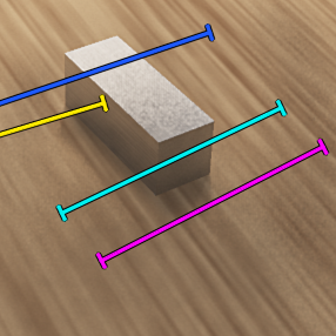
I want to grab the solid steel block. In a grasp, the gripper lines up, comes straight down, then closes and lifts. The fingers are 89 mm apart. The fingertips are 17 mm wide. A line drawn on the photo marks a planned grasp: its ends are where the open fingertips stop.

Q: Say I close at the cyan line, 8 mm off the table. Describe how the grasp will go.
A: It's held firmly, and lifts cleanly.
